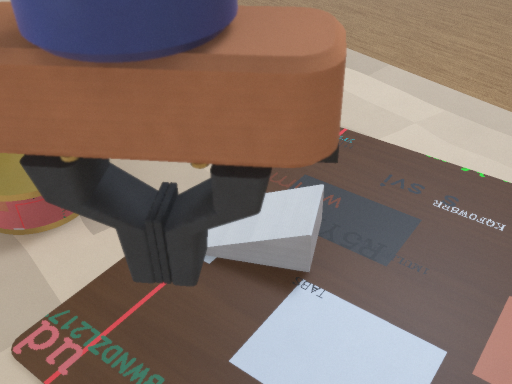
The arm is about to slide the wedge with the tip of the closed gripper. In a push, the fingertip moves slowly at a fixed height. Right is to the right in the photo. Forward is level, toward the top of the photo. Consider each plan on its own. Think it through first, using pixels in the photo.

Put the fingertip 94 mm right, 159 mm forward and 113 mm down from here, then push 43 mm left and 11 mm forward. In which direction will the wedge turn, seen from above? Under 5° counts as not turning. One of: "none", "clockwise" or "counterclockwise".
Center of mass: (273, 226)
Path: (353, 216) to (290, 207)
Looking along the push, its line passes 25 mm right of the center of mass.
Pushing on the right turns it counterclockwise.
Answer: counterclockwise

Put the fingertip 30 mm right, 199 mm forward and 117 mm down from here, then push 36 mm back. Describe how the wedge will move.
Center of mass: (273, 226)
Path: (261, 187) to (261, 217)
Looking along the push, its line passes 7 mm right of the center of mass.
Pushing on the right turns it counterclockwise.
Answer: It slides, and turns counterclockwise by about 5° (seen from above).

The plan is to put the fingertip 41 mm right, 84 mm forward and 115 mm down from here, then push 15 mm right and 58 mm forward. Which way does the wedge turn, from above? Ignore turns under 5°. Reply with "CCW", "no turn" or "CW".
Center of mass: (273, 226)
Path: (281, 300) to (299, 234)
Looking along the push, its line passes 18 mm right of the center of mass.
Pushing on the right turns it counterclockwise.
Answer: CCW
